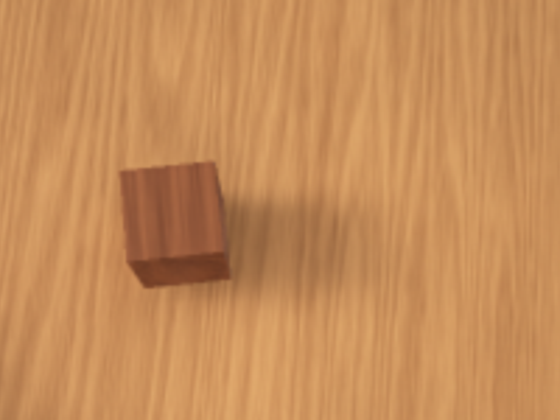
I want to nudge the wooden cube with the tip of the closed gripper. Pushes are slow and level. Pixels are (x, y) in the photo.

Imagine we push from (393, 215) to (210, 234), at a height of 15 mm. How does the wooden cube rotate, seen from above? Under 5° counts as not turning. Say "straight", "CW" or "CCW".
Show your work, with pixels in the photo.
In the photo, it goes mostly left.
The center of mass is at (177, 227). Projected to the push's height, it's at (175, 220).
The push's line passes below the center of mass.
Pushing left, below the center of mass, turns it clockwise.
Answer: CW
